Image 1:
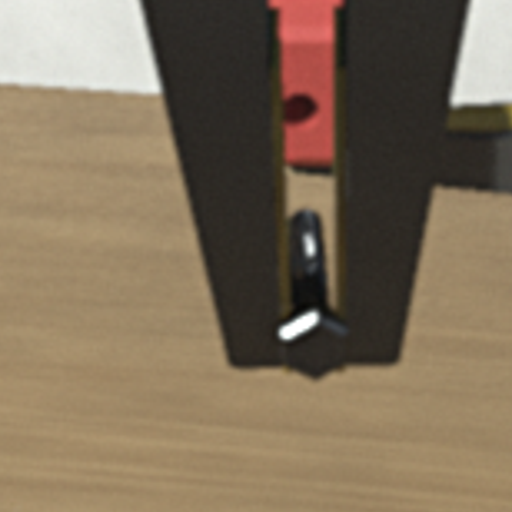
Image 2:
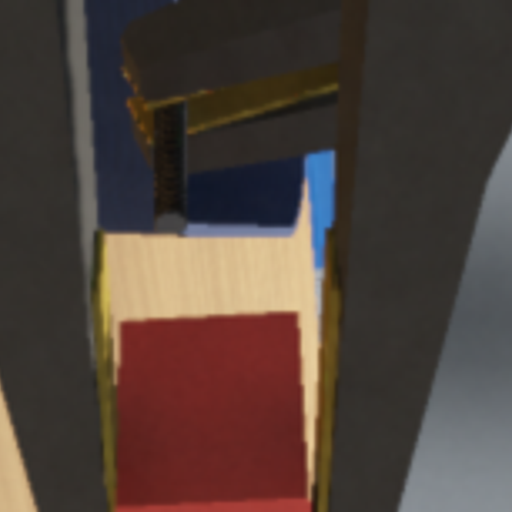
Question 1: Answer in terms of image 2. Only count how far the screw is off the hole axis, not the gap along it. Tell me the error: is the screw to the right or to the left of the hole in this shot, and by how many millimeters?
To the left, 3.6 millimeters
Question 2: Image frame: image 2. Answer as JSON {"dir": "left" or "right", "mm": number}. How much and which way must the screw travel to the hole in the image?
{"dir": "right", "mm": 3.6}
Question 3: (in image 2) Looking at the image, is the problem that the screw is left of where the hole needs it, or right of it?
It's left of it.
